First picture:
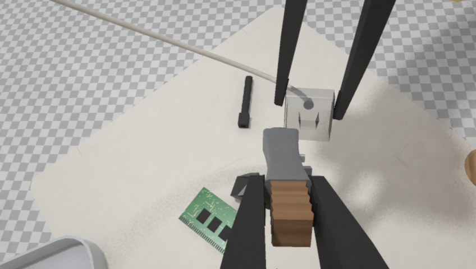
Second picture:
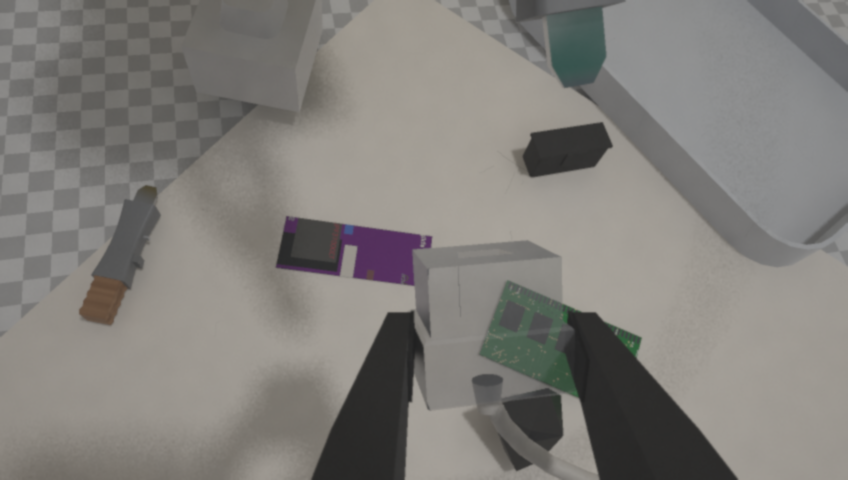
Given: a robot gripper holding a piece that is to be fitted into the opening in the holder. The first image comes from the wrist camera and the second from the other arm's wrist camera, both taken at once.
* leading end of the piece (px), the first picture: (278, 129)
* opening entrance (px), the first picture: (308, 125)
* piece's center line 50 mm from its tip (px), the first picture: (288, 199)
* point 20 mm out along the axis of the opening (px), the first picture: (308, 145)
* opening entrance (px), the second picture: (482, 253)
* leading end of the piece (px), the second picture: (576, 85)
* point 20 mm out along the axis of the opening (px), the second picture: (477, 139)
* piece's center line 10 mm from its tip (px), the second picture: (569, 18)
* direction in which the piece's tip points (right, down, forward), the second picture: [0.16, 0.95, 0.27]
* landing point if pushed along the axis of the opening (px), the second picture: (578, 259)
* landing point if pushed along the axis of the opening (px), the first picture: (283, 102)

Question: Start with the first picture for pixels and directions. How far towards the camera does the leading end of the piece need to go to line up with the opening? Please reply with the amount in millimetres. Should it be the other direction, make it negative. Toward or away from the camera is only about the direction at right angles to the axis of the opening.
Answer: -11.7

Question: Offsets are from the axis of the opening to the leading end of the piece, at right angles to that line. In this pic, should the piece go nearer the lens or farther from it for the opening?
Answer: Farther

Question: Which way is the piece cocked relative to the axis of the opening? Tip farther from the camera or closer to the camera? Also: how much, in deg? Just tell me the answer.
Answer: farther, 5 degrees

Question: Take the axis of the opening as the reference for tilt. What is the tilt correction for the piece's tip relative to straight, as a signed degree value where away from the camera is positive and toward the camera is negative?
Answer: -5°

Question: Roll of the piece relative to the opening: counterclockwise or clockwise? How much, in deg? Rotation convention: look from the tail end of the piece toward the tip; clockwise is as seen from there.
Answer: 0 degrees

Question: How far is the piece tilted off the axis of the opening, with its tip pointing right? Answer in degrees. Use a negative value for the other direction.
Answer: -7

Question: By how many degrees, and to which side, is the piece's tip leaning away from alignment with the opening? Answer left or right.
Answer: 7 degrees, left
